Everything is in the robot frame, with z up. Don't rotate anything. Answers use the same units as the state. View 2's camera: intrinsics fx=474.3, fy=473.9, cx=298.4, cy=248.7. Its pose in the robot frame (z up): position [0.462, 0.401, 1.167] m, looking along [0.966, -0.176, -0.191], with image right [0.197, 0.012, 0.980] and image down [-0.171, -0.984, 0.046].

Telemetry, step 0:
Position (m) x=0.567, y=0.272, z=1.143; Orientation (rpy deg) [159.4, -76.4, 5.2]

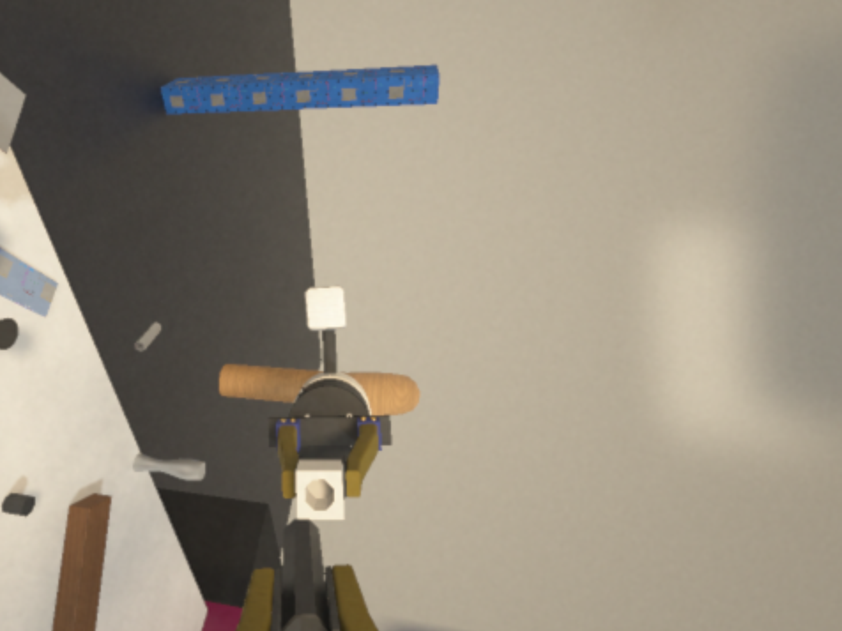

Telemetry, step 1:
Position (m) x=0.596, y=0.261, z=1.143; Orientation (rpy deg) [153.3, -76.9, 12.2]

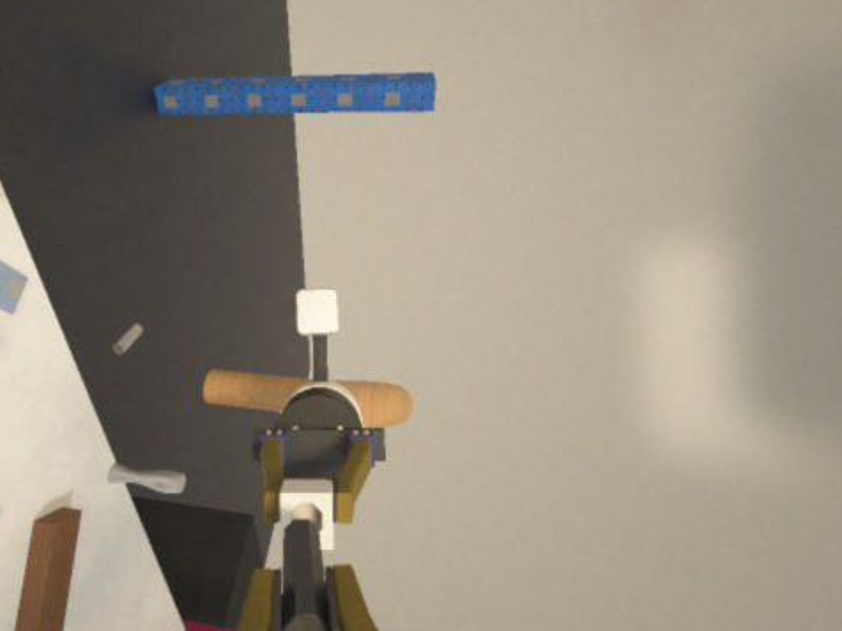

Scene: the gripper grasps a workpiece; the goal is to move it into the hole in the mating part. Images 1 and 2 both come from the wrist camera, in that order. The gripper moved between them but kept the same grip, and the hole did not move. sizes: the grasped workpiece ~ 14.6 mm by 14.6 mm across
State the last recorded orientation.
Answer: [153.3, -76.9, 12.2]

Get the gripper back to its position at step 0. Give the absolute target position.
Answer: x=0.567, y=0.272, z=1.143
